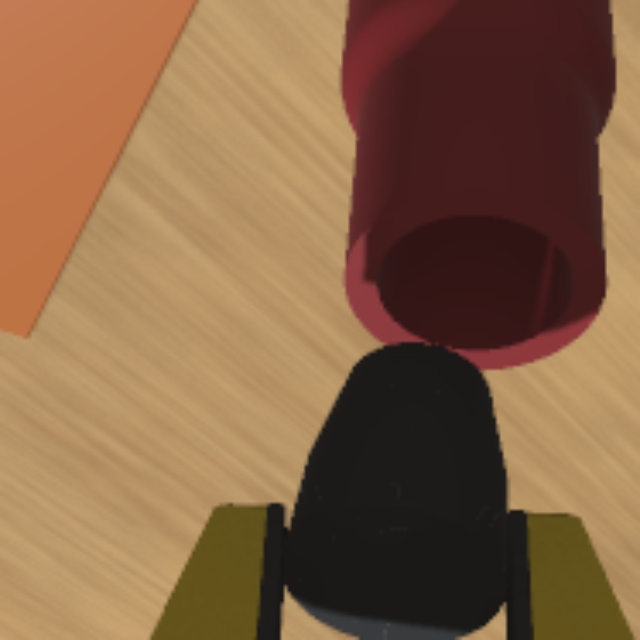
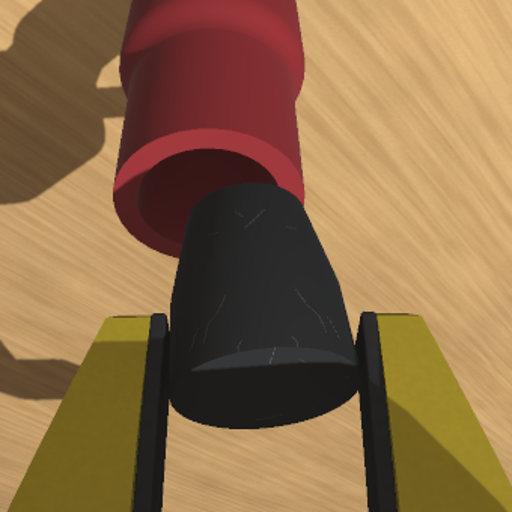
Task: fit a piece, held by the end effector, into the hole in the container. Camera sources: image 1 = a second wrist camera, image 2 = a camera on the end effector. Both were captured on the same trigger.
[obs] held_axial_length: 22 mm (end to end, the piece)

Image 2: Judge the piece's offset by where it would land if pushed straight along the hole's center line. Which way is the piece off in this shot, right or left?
It's off to the right.
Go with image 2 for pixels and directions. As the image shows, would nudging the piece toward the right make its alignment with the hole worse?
Yes
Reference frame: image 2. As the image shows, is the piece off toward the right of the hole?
Yes
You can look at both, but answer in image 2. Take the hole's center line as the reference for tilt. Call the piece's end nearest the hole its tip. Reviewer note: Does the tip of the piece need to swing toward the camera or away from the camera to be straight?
The tip needs to swing 3.8° away from the camera.
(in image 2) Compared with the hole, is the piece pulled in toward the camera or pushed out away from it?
Pulled in
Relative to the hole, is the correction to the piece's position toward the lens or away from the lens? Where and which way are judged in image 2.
Away from the lens
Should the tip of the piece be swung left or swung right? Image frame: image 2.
It should be swung right.
